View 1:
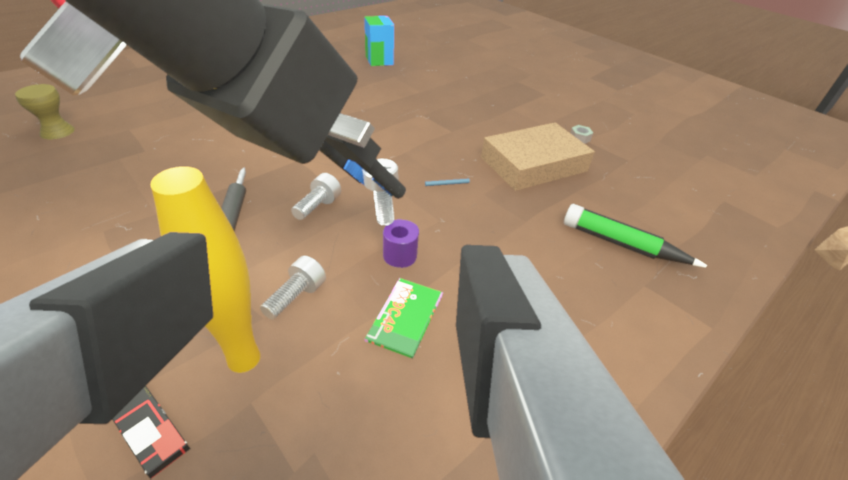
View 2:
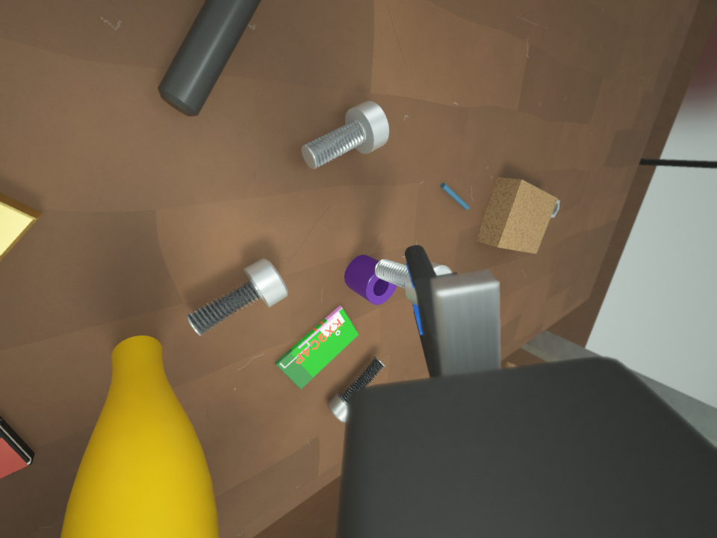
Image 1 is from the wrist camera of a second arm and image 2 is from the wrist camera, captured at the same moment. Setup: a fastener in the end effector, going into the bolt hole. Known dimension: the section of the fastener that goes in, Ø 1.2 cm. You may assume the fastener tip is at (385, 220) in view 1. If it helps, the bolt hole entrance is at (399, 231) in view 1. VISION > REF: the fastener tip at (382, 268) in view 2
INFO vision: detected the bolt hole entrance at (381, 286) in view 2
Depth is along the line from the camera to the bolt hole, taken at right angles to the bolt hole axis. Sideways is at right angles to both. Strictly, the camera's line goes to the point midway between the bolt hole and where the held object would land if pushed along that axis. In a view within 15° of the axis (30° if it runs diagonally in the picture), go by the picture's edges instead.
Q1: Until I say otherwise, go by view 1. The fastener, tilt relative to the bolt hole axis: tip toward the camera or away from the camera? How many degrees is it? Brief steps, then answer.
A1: Tip at (385, 220)
20 mm back along its center line: (383, 196)
If it were straight, that would be at (385, 198)
The difference has a component of 1.2 px away from the camera
At about 0.9 px/mm, that's 1.2 / 0.9 = 1.3 mm
Its back end leans asin(1.3 / 20) = 4° that way, so its tip points toward the camera
Final answer: toward, 4°
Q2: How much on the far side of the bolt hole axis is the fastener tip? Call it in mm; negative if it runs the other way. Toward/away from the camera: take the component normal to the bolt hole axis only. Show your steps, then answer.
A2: View 1: tip at (385, 220), bolt hole at (399, 231)
View 2: tip at (382, 268), bolt hole at (381, 286)
Let g be the gap along the axis, d the offset away from view 1's camera, and s the offset to the right in view 1
s ≈ -10.0 mm
In view 1 it looks 7.7 mm out along the axis: 0.75 g + 0.67 d + 0.01 s = 7.7
In view 2 it looks -9.6 mm across the axis (down is positive): -1.0 d + 0.05 s = -9.6
Solving: g = 2.3 mm, d = 9.1 mm
Final answer: 9.1
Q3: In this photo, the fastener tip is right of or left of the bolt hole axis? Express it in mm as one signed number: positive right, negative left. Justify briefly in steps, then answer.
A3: Tip at (385, 220), bolt hole at (399, 231)
Gap along the axis ≈ 2.4 mm
Pushed straight in, it lands at (385, 223)
Its miss has a component of 14.2 px left
Scale that way ≈ 1.42 px/mm
Offset = 14.2 / 1.42 = 10.0 mm
Final answer: -10.0
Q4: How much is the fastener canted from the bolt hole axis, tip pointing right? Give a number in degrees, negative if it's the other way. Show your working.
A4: Tip at (385, 220)
20 mm back along its center line: (383, 196)
If it were straight, that would be at (385, 198)
The difference has a component of 2.8 px left
At about 1.48 px/mm, that's 2.8 / 1.48 = 1.9 mm
Its back end leans asin(1.9 / 20) = 5° that way, so its tip points right
Final answer: 5
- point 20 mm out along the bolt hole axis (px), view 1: (400, 209)
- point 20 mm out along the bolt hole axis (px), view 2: (403, 300)
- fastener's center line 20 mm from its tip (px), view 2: (405, 277)
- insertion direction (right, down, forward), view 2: [-0.58, -0.33, 0.74]
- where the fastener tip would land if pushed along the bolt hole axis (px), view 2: (379, 267)
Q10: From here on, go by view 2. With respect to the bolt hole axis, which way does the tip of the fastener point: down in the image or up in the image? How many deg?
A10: down, 4°
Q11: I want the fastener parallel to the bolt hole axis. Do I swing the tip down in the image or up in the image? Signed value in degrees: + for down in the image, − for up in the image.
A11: -4
